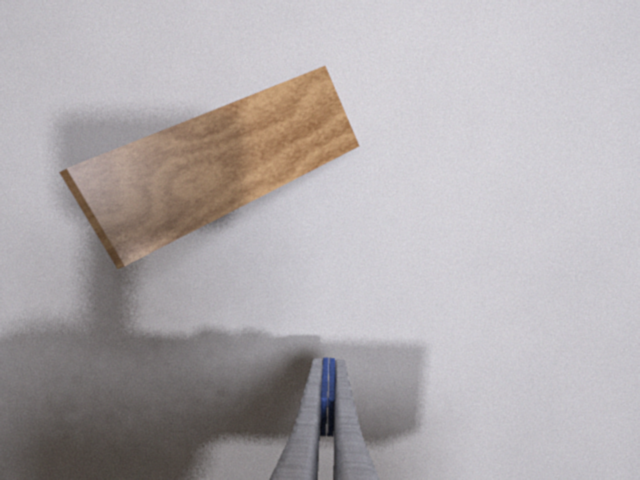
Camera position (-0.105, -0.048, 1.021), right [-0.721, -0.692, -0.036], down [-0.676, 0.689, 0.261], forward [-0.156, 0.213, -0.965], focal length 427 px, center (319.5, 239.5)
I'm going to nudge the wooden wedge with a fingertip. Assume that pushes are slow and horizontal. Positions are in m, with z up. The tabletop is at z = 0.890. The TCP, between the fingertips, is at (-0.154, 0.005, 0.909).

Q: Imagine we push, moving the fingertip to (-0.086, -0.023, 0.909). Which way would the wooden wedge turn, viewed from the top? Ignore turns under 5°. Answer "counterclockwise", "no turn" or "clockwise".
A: counterclockwise

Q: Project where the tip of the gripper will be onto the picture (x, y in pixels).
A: (215, 140)

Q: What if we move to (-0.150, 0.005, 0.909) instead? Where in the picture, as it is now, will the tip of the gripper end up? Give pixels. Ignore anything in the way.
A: (320, 366)

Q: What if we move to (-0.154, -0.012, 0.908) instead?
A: (367, 335)
